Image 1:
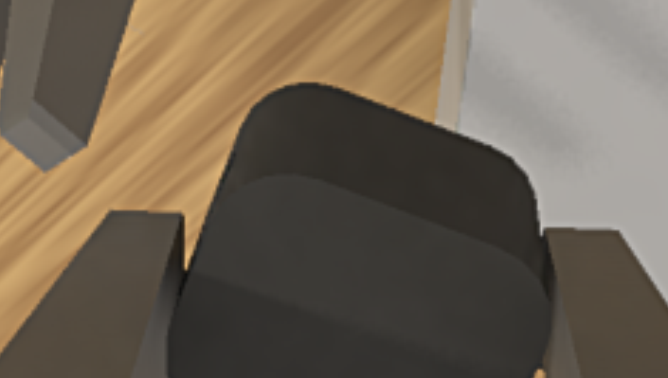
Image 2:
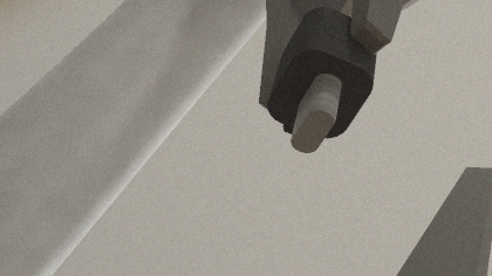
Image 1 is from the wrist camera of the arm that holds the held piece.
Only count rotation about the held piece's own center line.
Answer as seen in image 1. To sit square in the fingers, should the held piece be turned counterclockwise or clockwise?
Counterclockwise
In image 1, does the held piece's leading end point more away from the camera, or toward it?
Away
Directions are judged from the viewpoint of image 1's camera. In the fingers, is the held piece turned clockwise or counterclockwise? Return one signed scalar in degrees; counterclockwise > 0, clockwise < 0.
-19.2
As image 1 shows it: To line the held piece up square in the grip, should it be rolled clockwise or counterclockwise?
Counterclockwise
